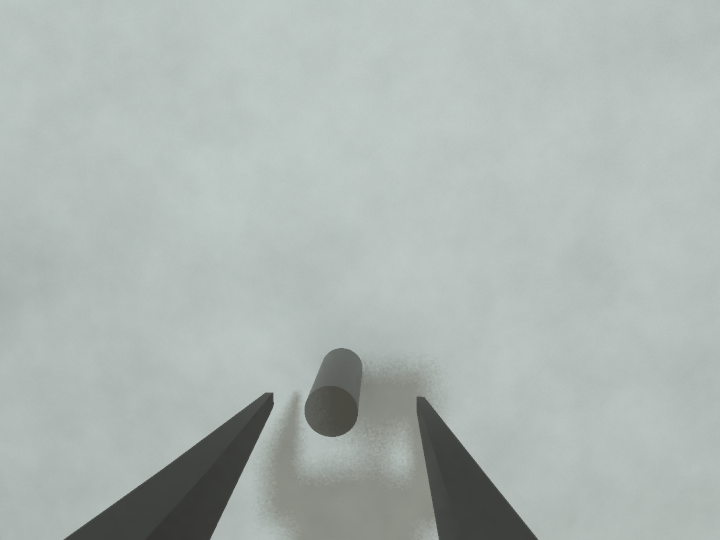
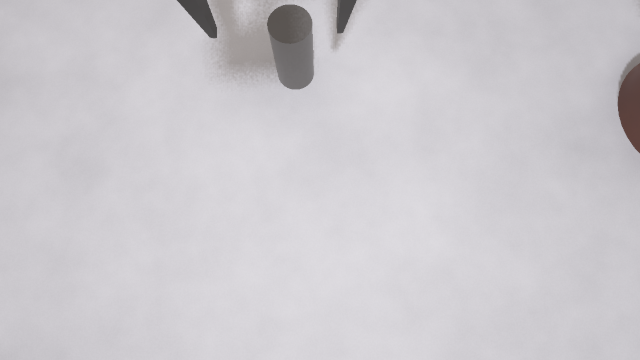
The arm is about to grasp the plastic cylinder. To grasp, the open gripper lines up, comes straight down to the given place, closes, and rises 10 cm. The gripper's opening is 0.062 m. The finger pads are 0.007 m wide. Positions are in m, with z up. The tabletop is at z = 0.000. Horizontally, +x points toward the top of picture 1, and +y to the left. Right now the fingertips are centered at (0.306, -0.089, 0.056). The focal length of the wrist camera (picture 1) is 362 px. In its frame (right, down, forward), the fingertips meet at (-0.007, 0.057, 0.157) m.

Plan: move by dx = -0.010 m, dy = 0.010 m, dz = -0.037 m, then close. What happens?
It's held firmly, and lifts cleanly.

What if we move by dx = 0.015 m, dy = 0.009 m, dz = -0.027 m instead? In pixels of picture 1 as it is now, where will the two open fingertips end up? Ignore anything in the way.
(270, 346) and (392, 349)

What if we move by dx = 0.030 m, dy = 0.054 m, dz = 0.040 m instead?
(74, 365) and (261, 370)

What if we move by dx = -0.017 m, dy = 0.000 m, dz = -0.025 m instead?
(288, 408) and (410, 411)

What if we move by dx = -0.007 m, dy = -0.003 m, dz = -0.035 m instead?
(297, 380) and (413, 383)

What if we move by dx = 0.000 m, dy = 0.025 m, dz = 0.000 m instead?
(218, 397) and (358, 401)

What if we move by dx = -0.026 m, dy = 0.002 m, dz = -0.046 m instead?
(295, 404) and (404, 407)
